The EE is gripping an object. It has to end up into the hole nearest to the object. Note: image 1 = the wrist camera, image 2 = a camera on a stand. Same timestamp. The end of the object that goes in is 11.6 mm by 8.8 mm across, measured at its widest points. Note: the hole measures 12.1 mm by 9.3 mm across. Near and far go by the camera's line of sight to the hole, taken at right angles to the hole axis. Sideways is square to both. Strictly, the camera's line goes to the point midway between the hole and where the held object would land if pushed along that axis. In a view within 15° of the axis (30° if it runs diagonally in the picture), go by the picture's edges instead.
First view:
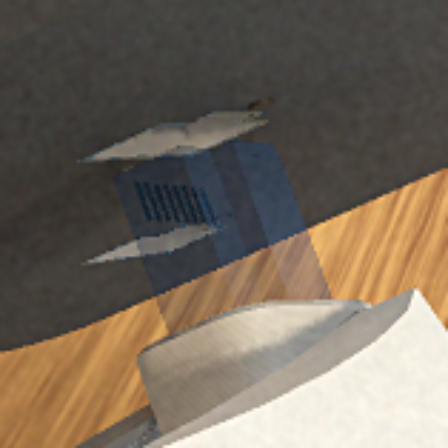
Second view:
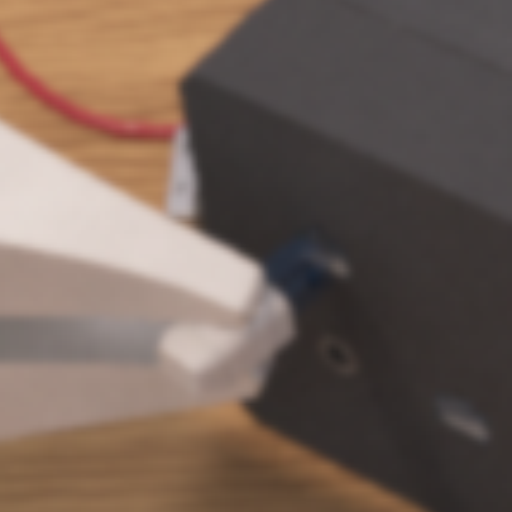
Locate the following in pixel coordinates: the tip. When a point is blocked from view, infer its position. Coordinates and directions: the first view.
(199, 164)

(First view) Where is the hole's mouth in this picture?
(177, 140)

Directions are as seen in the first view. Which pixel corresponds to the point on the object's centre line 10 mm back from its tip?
(238, 272)

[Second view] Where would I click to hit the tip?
(315, 259)

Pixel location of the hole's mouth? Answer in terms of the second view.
(322, 254)

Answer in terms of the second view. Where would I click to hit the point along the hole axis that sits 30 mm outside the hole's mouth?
(235, 346)

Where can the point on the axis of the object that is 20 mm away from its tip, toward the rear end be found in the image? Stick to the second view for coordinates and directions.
(247, 315)

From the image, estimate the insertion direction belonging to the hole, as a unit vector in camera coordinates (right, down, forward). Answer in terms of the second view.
[0.55, -0.55, 0.63]

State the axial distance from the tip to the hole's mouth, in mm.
2.6 mm

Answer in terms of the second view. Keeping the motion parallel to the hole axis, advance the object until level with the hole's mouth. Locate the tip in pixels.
(322, 251)

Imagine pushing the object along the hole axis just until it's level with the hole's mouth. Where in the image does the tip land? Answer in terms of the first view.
(186, 136)

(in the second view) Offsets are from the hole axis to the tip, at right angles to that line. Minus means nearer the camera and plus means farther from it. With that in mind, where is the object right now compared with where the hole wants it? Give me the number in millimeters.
-0.7 mm

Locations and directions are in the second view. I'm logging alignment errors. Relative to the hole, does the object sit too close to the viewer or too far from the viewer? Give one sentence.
It sits too close to the viewer.

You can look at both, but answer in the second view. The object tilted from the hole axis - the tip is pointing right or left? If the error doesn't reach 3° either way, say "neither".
right

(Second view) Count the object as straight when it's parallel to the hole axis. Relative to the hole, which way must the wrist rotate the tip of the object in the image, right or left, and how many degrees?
Left, 6.3 degrees

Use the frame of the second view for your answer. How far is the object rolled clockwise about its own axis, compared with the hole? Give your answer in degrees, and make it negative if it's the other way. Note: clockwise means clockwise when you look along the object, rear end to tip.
0.0

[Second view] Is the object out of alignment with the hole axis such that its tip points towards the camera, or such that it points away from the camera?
towards

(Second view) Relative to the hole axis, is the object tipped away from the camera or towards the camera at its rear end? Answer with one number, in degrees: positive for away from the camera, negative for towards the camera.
+3.9
